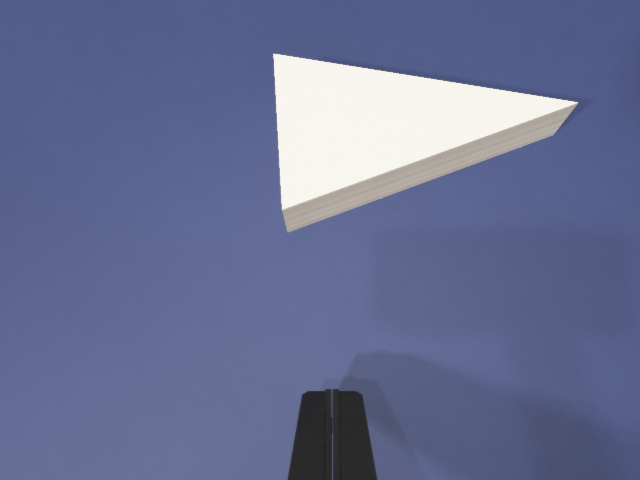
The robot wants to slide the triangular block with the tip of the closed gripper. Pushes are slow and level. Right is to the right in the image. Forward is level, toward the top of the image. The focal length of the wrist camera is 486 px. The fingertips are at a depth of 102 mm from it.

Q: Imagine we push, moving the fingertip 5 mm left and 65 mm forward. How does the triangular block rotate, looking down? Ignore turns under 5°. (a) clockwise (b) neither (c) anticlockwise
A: a
